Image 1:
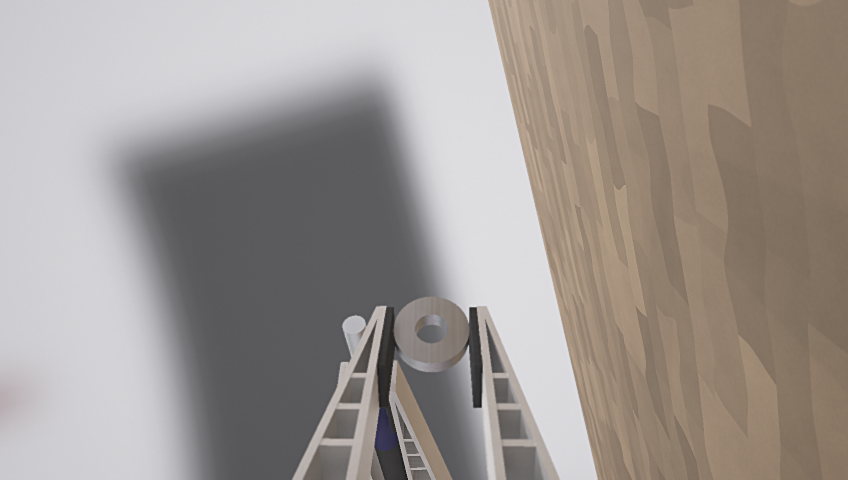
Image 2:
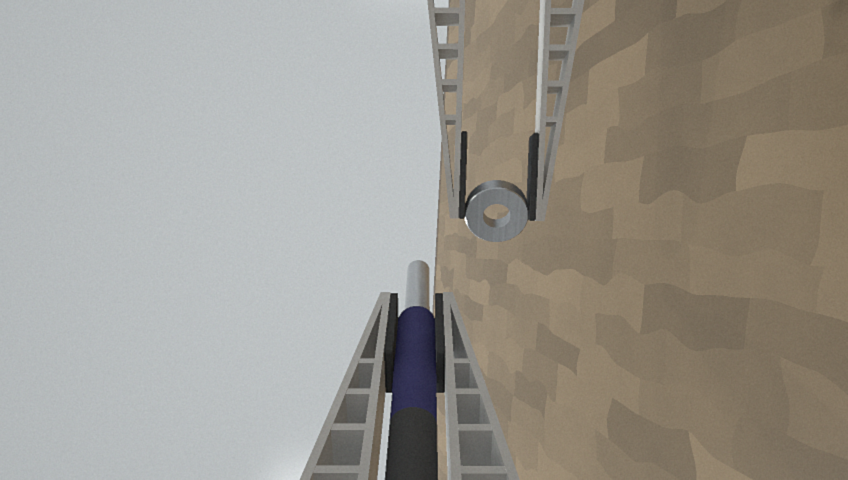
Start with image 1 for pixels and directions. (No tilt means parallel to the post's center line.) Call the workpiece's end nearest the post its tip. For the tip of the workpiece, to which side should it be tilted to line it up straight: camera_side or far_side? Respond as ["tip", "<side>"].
["tip", "camera_side"]

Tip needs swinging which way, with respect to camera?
Toward the camera.

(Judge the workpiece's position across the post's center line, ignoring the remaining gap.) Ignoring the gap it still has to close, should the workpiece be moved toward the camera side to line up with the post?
No

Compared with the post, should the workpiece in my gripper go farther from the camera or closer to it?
It should go farther from the camera.

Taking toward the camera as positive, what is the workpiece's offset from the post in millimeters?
18.6 mm

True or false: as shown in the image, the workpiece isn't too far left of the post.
True

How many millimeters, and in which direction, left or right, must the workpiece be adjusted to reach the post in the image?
20.2 mm, left
